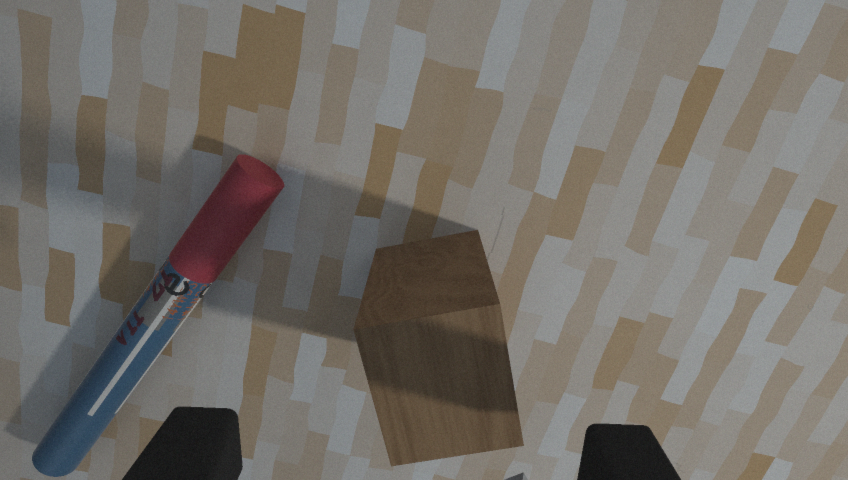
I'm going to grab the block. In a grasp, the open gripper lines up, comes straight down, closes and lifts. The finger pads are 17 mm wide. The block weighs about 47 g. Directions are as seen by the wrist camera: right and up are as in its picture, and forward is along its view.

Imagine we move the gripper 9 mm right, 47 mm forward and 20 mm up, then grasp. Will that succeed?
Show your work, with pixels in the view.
Open fingertips: [324, 314] and [562, 324]
Their height above the table: 21 mm
Way in: clear.
The fingers overlap it by 34 mm from their tips.
Width at the pads: 37 mm
Once gripped, the pads press on it about 10° from head-on.
Weight: about 47 g
Center of mass: [439, 333], 2 mm horizontally from the middle of where it's gripped
The pads can hold that.
Answer: Yes.

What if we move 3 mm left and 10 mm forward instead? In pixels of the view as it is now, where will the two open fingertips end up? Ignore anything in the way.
[245, 423] and [556, 436]

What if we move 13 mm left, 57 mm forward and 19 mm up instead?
[264, 312] and [488, 322]

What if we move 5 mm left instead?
[219, 440] and [559, 454]
